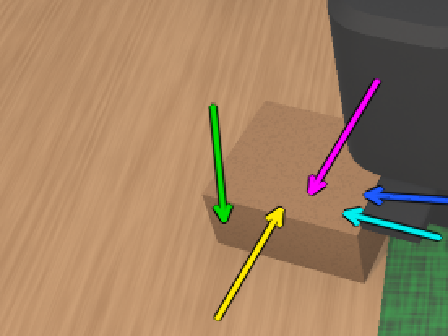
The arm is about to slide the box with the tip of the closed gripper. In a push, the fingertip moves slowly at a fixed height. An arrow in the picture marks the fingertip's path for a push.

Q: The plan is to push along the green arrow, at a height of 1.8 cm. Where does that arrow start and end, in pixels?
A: From (213, 106) to (224, 219)

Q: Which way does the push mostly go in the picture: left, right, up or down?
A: down

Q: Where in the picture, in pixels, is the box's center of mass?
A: (312, 188)

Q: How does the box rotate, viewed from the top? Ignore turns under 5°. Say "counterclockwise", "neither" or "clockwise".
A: counterclockwise
